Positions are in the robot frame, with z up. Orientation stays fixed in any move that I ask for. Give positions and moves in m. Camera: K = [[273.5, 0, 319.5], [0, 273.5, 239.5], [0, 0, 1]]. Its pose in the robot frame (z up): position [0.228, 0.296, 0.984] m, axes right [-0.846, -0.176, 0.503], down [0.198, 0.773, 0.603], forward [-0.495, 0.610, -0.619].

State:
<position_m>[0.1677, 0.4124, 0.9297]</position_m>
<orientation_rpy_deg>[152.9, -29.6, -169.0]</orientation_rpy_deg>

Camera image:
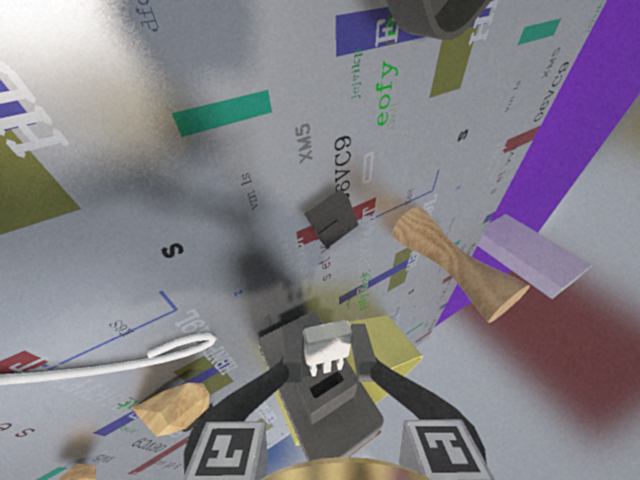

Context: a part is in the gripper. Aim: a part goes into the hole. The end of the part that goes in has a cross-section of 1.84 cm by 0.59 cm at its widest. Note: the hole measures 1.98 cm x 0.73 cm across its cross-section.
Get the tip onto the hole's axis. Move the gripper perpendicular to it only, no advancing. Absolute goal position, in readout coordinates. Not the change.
[0.1699, 0.4129, 0.9348]
